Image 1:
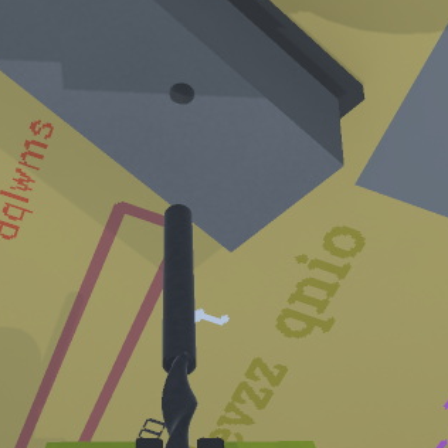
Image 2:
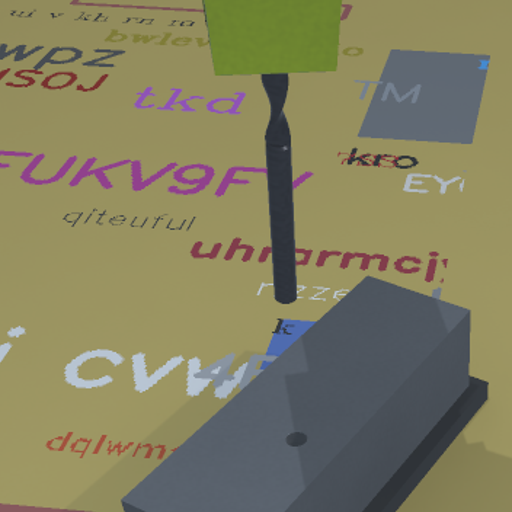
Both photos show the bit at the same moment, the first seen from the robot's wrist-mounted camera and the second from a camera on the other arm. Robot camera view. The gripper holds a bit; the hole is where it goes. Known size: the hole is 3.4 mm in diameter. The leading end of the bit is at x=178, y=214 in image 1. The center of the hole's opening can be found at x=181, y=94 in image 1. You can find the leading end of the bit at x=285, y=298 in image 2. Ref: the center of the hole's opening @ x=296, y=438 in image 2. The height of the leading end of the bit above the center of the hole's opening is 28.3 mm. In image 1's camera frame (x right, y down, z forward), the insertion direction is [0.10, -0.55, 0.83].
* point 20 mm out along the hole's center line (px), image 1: x=167, y=178
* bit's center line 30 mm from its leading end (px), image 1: x=179, y=410
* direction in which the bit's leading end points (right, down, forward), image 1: [0.01, -0.51, 0.86]
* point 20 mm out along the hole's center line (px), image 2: x=282, y=338
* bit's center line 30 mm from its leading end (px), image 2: x=276, y=100
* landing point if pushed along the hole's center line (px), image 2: x=304, y=446
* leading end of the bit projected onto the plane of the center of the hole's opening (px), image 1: x=196, y=87
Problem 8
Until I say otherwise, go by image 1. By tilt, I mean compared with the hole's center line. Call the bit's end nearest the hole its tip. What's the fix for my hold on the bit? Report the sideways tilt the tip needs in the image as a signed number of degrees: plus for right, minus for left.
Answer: 5°
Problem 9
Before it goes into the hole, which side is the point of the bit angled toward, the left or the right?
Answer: It's angled toward the left.
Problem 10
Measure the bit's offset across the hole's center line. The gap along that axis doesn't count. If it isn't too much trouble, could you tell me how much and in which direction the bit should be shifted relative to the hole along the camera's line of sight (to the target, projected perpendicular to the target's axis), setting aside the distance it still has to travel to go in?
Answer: 1.3 mm away from the camera
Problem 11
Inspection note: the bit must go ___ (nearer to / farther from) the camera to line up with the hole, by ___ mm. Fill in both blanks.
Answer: Farther from, 1.3 mm
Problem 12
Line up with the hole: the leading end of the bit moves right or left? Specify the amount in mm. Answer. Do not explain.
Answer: left, 1.8 mm
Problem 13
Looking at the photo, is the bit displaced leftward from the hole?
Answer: No
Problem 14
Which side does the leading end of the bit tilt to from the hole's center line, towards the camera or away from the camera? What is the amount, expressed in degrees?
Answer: away, 4°
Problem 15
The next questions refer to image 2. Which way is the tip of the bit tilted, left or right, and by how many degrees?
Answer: Left, 3 degrees
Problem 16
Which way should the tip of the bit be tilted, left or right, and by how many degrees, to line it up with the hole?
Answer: Right, 3 degrees
